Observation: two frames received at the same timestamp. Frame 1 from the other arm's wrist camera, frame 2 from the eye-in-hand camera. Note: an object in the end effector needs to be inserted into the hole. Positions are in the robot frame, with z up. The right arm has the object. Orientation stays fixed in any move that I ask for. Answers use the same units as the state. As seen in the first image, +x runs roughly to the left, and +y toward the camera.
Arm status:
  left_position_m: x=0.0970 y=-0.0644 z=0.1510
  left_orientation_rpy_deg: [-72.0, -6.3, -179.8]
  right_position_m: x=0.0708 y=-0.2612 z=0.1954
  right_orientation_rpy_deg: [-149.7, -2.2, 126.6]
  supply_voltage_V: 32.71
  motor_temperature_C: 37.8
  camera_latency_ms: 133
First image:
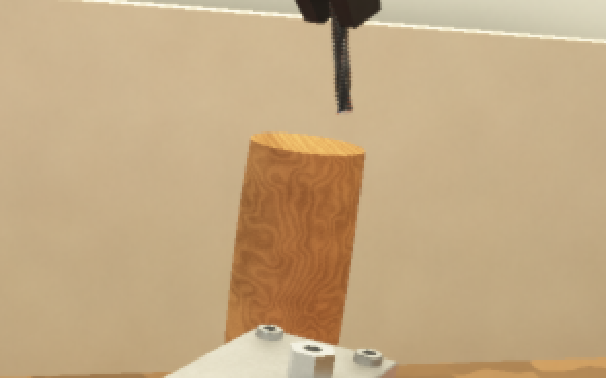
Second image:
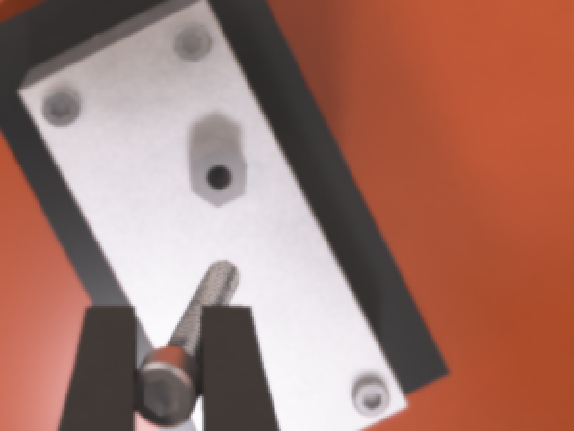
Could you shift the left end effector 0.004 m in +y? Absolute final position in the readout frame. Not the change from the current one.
x=0.0970 y=-0.0604 z=0.1510
